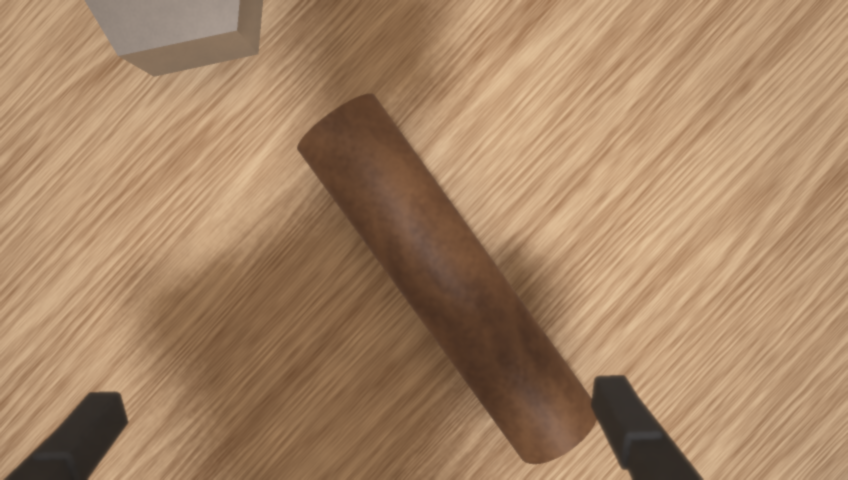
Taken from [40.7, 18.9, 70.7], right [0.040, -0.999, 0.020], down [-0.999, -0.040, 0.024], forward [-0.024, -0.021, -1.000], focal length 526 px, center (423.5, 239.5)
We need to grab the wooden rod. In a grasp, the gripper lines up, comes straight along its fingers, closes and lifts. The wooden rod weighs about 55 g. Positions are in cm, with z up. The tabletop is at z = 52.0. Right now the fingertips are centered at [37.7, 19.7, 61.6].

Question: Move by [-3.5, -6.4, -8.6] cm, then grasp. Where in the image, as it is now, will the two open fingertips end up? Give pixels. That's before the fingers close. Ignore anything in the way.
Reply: [450, 429] and [686, 421]

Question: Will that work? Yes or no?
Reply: No

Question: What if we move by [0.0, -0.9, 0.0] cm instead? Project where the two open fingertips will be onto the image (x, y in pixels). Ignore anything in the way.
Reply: [177, 408] and [640, 392]

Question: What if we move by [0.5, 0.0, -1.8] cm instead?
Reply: [173, 351] and [564, 339]
